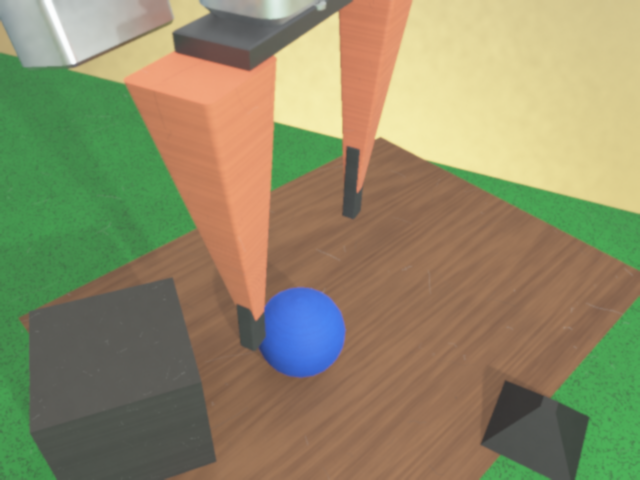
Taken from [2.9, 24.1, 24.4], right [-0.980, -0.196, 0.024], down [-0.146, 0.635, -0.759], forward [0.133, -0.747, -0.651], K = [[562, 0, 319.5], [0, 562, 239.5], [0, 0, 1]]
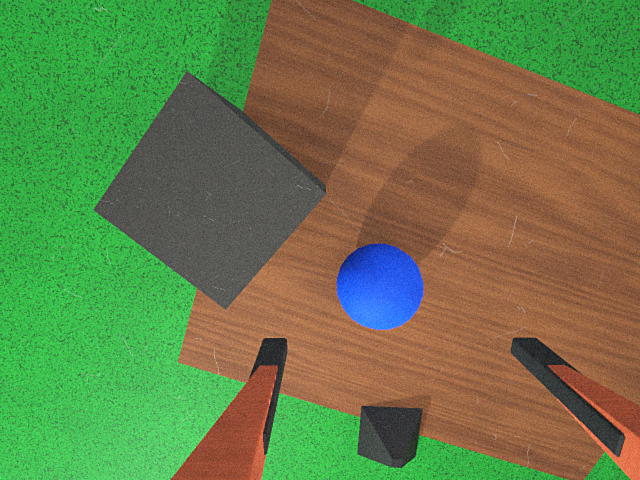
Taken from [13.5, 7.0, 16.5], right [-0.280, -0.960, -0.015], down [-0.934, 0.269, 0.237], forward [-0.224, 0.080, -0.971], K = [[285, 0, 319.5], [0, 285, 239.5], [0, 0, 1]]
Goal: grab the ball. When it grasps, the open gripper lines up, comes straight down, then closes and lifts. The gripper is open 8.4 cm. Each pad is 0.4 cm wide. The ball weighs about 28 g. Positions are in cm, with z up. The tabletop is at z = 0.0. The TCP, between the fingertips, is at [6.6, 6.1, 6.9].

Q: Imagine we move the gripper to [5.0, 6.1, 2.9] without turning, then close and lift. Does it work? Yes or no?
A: No

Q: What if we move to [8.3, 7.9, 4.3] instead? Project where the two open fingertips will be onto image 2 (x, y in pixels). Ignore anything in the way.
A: [245, 289] and [428, 288]

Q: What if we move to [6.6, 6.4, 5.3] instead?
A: [285, 324] and [479, 324]
